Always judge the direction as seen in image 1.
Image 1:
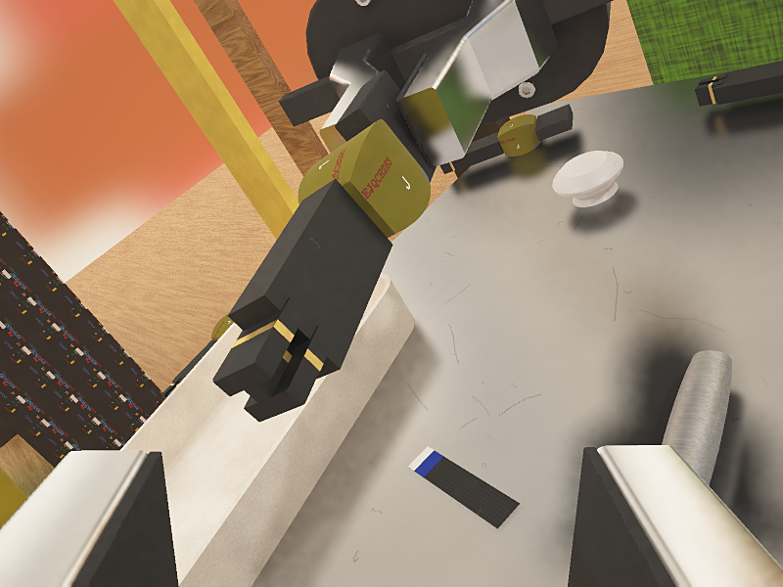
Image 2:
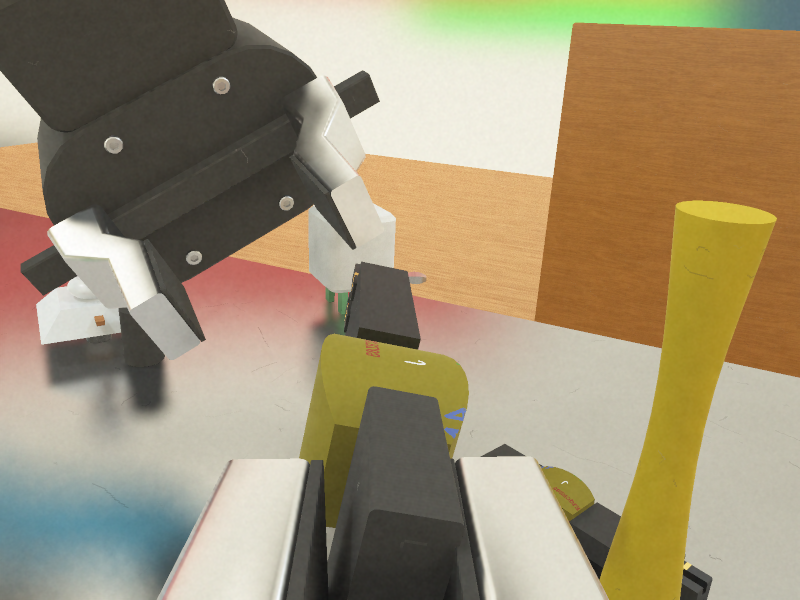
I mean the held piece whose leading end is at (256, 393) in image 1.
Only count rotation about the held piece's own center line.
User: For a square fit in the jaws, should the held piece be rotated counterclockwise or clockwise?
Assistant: clockwise
